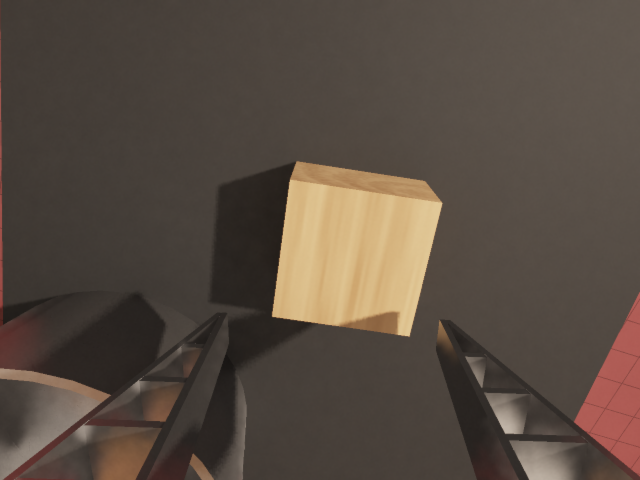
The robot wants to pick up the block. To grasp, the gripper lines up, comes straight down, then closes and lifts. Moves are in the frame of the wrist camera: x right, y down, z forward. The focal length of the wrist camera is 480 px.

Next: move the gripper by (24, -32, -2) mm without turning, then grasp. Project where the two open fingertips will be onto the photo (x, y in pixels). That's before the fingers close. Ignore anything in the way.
(303, 227) and (516, 233)

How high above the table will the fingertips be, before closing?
35 mm

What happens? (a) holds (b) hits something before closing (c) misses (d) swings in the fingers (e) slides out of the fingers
c
